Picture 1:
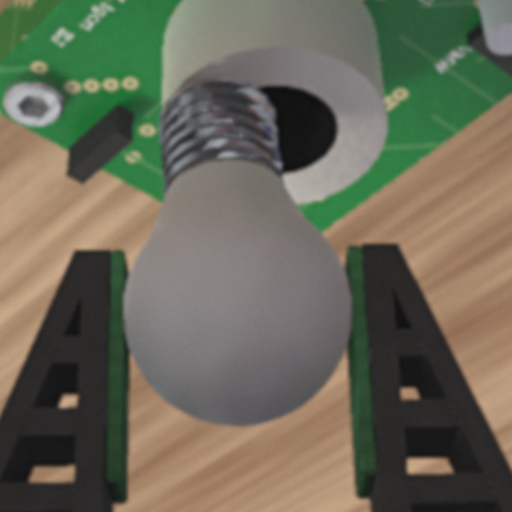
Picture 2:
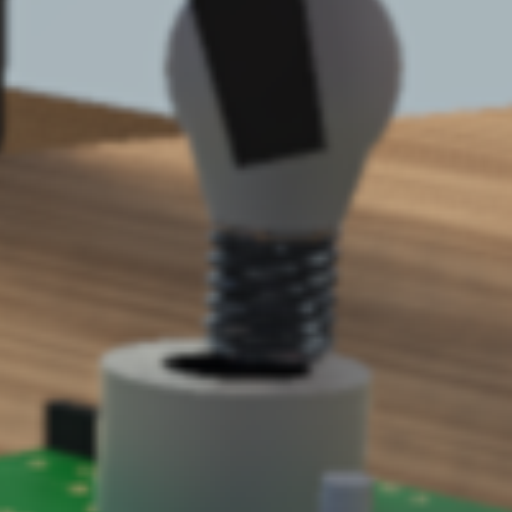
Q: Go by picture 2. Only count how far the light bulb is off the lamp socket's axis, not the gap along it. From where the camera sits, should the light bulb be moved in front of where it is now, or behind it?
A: in front
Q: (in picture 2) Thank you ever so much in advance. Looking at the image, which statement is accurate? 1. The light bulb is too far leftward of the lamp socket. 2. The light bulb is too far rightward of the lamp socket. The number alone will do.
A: 2
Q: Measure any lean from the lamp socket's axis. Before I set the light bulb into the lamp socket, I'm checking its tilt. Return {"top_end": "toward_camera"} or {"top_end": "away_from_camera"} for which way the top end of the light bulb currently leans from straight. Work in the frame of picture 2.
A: {"top_end": "toward_camera"}
